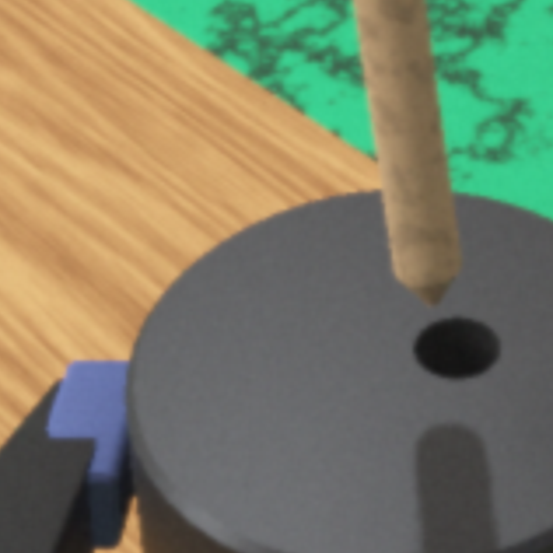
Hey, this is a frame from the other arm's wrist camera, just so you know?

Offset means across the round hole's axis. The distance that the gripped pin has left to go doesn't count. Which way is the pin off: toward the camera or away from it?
Toward the camera, 4 mm.
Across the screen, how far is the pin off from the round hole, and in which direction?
2 mm to the left
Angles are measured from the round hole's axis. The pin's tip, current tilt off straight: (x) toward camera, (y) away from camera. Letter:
x
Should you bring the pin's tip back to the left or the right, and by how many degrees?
The left, 7°
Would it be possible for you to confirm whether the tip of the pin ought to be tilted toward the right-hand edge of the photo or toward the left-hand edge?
It ought to be tilted toward the left-hand edge.
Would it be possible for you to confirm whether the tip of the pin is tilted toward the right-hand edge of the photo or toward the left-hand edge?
It is tilted toward the right-hand edge.
